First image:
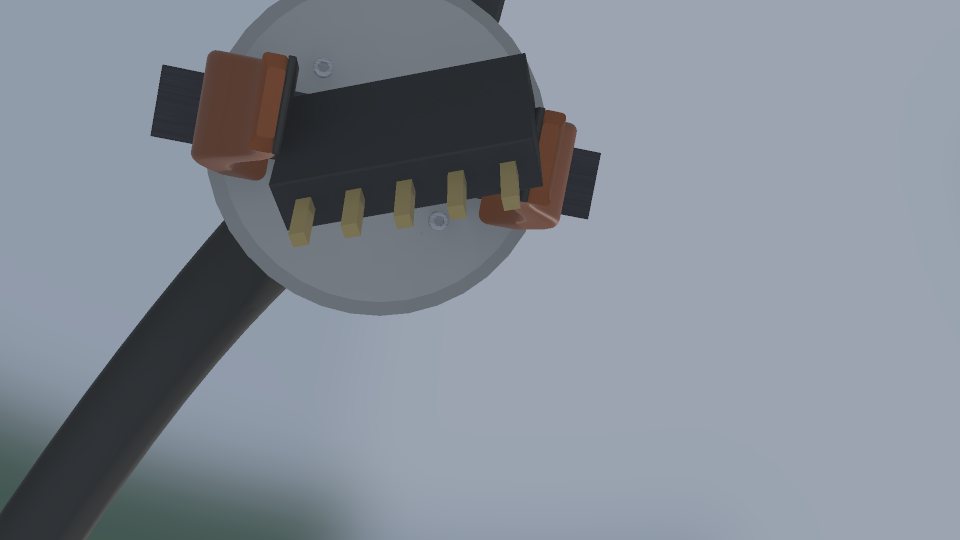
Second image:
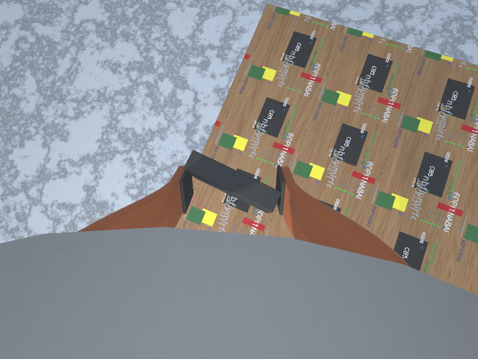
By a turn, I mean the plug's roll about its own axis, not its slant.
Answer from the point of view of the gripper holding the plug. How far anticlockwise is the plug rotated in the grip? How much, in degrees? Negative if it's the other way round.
-25.3
